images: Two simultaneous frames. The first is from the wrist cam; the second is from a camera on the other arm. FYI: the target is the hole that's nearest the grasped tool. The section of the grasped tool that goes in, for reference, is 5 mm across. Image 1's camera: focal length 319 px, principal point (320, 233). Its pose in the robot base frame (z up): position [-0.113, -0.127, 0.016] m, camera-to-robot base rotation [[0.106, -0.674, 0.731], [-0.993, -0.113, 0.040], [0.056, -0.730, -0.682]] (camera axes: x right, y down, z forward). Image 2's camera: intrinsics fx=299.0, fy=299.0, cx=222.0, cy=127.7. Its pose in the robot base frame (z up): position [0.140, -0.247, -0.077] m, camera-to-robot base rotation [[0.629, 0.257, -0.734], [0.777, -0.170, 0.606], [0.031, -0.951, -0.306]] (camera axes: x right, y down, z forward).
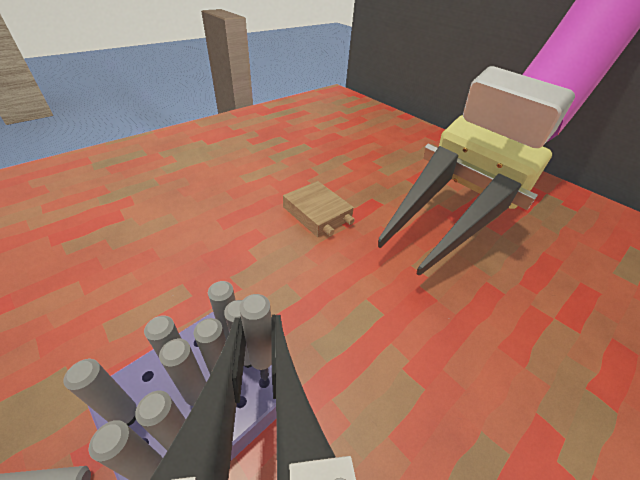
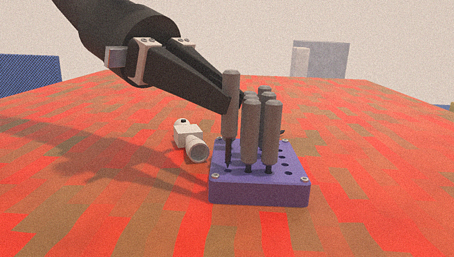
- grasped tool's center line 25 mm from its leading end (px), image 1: (262, 361)
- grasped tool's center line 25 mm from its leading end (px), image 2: (228, 140)
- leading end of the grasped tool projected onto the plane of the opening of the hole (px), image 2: (227, 171)
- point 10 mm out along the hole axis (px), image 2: (228, 159)
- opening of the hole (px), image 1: (264, 382)

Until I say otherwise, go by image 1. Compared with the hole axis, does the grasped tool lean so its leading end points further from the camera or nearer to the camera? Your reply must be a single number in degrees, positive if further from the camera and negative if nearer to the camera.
0
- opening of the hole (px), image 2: (228, 170)
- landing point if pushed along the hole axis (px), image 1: (265, 382)
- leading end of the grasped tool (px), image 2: (227, 168)
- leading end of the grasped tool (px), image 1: (265, 380)
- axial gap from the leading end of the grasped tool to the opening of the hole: 3 mm
